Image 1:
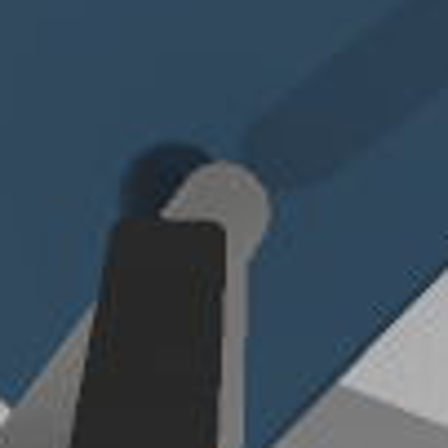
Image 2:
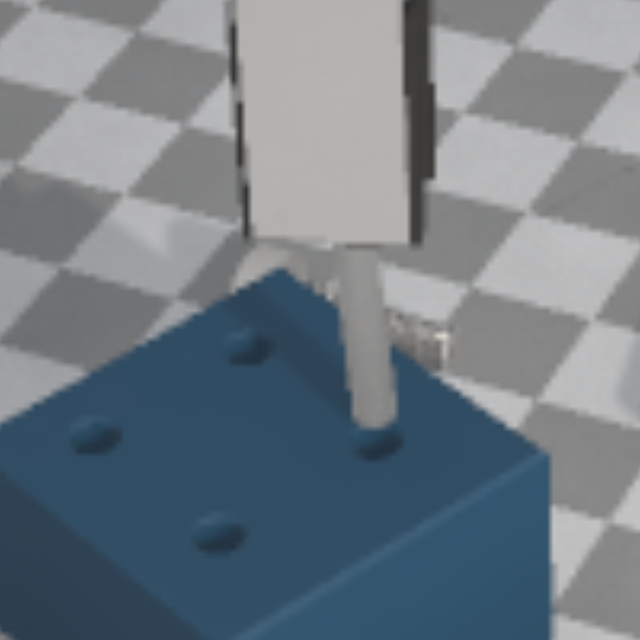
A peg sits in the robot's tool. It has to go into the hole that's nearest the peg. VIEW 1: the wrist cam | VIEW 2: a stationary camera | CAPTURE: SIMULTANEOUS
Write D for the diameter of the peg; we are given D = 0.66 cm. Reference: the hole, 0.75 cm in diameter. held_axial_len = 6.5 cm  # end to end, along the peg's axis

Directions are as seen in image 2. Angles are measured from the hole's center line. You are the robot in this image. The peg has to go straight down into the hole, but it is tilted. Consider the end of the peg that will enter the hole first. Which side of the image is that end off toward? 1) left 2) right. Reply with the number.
2
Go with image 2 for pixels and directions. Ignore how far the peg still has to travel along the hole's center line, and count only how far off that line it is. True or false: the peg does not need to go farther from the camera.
True
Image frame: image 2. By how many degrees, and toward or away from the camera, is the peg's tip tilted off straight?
10 degrees, away from the camera.
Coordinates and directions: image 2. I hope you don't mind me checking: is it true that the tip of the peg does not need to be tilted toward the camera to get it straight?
No
